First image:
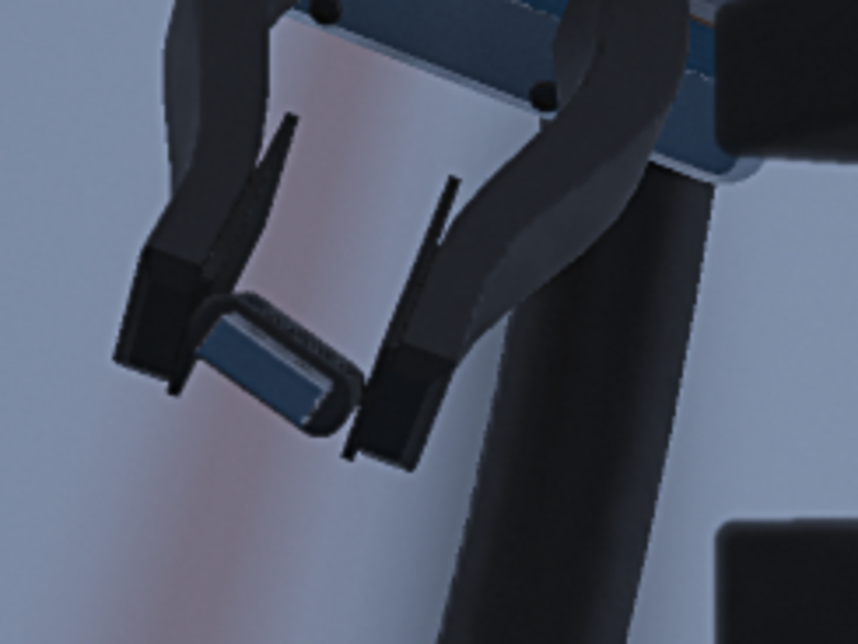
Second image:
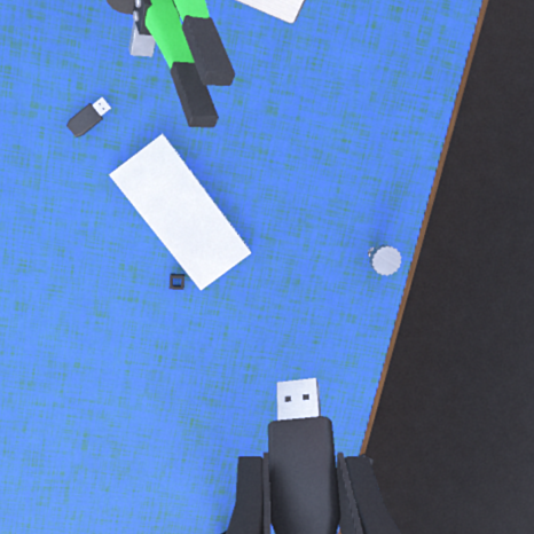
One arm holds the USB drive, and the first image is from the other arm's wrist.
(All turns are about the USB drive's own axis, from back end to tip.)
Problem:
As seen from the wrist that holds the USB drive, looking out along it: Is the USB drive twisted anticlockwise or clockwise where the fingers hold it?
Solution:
Anticlockwise

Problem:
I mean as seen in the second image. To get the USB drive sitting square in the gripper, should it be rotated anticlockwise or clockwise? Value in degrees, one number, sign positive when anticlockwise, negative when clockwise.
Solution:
-15

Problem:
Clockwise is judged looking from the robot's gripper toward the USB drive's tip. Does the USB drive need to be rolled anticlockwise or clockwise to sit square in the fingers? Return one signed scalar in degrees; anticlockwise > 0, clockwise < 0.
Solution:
-15
